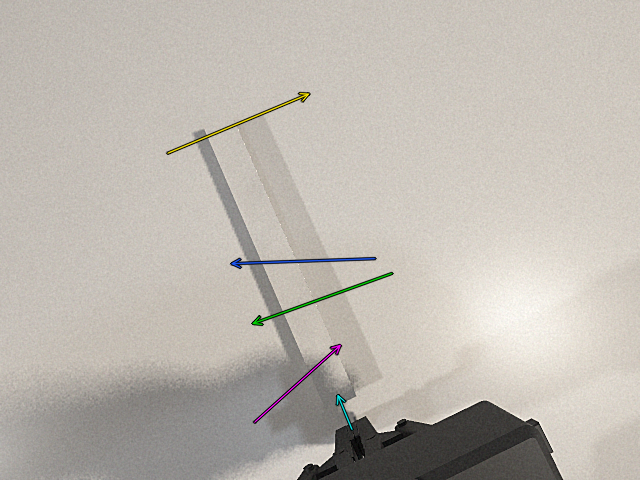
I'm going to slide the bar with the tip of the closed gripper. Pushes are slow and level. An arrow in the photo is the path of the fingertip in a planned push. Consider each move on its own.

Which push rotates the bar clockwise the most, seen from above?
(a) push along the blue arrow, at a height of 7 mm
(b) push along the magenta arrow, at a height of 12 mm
(a)
